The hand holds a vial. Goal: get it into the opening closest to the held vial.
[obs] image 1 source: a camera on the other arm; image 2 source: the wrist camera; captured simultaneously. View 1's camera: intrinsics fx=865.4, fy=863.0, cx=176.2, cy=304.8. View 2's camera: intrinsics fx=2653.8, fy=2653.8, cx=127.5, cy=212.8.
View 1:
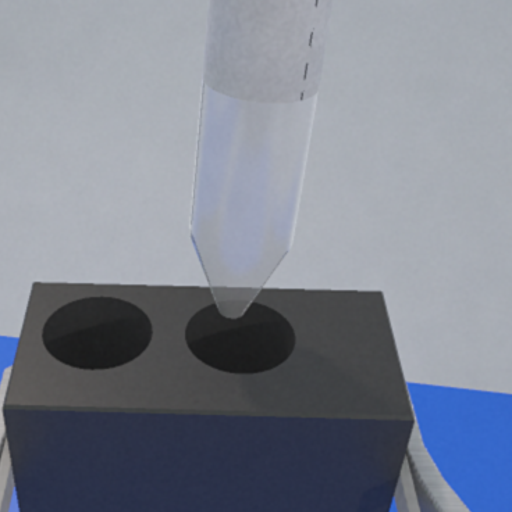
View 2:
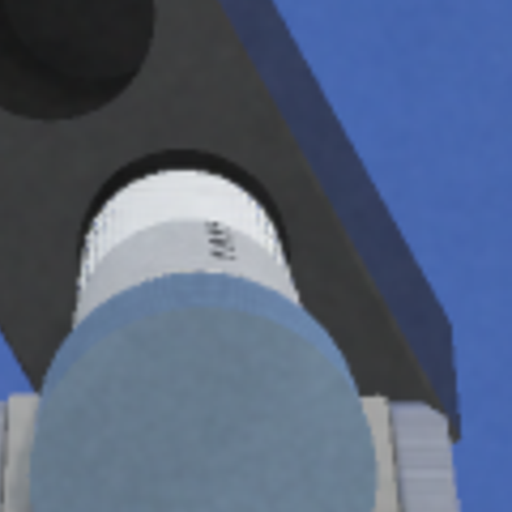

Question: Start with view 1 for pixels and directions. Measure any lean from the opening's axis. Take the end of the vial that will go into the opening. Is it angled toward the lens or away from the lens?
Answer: Toward the lens
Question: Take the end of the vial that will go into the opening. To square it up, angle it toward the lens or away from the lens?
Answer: Away from the lens
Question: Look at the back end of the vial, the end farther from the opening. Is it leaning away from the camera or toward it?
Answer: Away
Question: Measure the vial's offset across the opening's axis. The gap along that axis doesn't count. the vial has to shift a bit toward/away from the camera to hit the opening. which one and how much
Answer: toward, 0.9 mm
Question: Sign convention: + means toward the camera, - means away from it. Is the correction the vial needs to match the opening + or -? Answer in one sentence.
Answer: The correction is +.
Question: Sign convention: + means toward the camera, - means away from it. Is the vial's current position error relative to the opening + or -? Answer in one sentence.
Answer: The error is -.
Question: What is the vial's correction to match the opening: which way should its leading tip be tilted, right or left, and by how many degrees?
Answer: Right, 2 degrees
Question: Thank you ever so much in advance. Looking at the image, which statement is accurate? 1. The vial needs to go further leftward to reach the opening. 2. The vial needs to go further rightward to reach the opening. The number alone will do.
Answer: 2
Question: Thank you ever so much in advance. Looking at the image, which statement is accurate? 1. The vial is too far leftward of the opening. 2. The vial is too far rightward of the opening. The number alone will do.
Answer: 1
